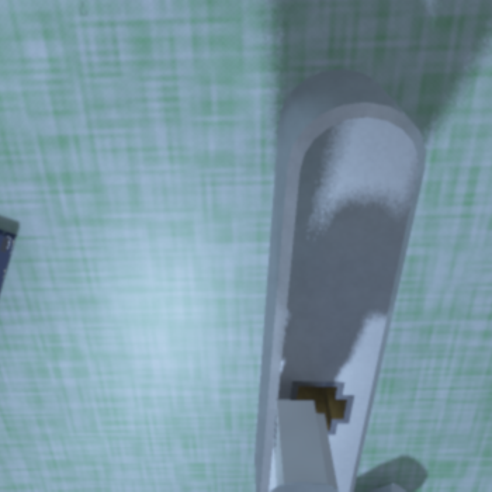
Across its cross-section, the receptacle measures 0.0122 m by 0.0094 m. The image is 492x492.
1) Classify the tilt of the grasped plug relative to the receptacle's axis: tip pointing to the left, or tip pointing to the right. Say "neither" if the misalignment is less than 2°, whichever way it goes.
neither
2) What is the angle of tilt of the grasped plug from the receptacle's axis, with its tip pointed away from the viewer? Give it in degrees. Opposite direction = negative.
0
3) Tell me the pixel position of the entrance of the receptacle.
(314, 408)
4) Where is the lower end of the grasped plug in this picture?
(292, 421)
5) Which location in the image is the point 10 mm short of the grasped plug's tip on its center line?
(299, 476)
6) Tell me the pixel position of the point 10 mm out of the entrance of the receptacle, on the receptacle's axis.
(323, 461)
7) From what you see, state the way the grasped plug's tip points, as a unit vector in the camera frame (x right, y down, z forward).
[0.01, -0.44, 0.90]
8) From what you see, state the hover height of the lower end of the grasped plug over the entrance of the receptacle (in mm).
3 mm
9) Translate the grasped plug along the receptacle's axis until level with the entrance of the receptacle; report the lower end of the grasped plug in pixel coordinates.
(291, 408)
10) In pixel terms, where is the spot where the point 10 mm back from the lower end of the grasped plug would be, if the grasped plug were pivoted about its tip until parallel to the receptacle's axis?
(299, 476)
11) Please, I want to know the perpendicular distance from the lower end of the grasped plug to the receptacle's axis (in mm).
4 mm
